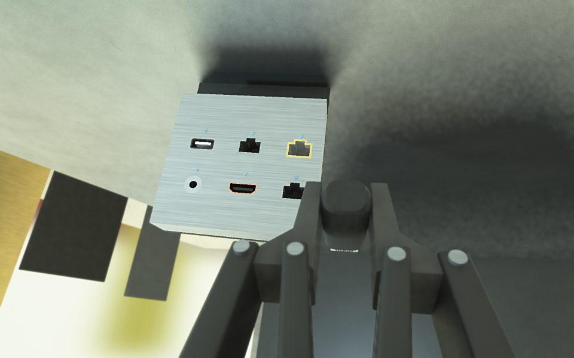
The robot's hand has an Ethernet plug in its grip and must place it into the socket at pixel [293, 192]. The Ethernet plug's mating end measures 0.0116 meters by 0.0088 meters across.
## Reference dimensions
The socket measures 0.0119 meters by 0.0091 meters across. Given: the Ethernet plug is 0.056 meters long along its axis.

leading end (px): (344, 243)
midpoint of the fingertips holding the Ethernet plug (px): (345, 202)
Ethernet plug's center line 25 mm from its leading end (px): (344, 226)
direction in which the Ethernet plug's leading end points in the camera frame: [0.13, 0.43, 0.89]
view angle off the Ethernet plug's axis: 16 deg
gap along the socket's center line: 21.3 mm
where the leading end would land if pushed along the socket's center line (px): (343, 251)
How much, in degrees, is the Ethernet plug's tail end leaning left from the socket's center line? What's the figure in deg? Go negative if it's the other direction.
1
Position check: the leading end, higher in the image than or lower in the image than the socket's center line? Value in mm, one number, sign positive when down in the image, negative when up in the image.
32.2
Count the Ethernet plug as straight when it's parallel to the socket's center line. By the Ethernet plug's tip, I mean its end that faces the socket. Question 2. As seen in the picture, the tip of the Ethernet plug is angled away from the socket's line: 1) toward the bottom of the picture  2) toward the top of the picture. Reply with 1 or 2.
1
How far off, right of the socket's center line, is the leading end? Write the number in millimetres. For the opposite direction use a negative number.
24.4
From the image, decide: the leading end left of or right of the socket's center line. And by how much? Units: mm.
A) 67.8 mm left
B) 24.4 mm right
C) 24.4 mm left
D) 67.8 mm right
B
